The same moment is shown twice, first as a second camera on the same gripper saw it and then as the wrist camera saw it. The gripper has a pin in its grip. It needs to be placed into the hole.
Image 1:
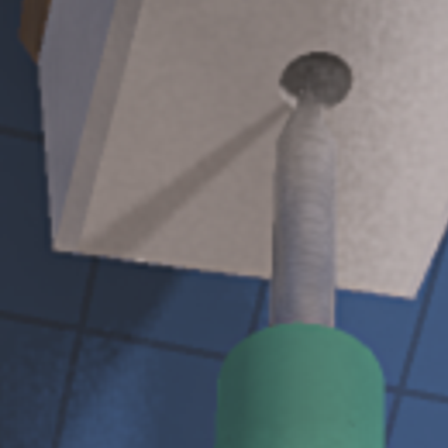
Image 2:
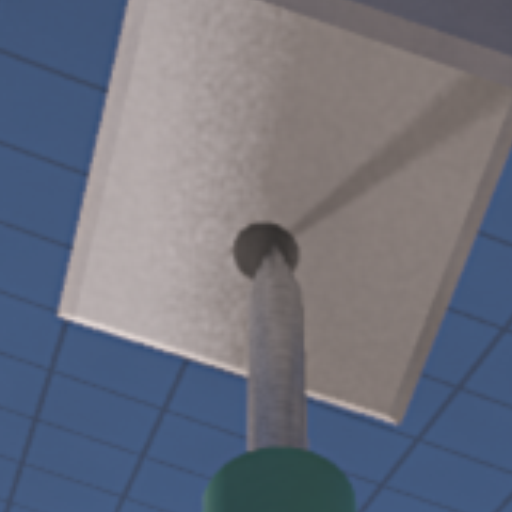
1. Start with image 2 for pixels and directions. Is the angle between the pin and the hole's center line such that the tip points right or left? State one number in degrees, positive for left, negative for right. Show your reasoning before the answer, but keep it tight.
Tip at (273, 248)
30 mm back along its center line: (278, 483)
If it were straight, that would be at (226, 459)
The difference has a component of 57.1 px right
At about 13.39 px/mm, that's 57.1 / 13.39 = 4.3 mm
Its rear end leans asin(4.3 / 30) = 8° that way, so its tip points left
=> 8

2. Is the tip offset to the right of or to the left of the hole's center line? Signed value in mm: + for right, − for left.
0.5

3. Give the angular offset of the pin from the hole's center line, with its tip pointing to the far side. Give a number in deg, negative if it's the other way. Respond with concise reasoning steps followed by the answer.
If it were straight, the pin would be seen about 31° from end-on
It's seen about 34° from end-on
Its rear end leans 34 - 31 = 3° to the far side, so its tip points to the near side
=> -3

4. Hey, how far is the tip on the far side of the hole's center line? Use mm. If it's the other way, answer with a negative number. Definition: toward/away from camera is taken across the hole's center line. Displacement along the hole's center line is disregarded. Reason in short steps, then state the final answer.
Image 2: tip at (273, 248), hole at (265, 253)
Image 1: tip at (307, 91), hole at (315, 82)
Let g be the gap along the axis, d the offset away from image 2's camera, and s the offset to the right in image 2
s ≈ 0.5 mm
In image 2 it looks -0.6 mm out along the axis: 0.51 g + 0.86 d = -0.6
In image 1 it looks 0.5 mm out along the axis: 0.64 g - 0.71 d - 0.28 s = 0.5
Solving: g = 0.1 mm, d = -0.8 mm
=> -0.8
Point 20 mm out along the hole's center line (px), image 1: (348, 267)
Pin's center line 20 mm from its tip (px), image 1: (303, 263)
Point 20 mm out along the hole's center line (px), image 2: (234, 387)
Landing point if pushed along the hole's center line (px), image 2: (274, 246)
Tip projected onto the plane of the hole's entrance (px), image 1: (306, 90)
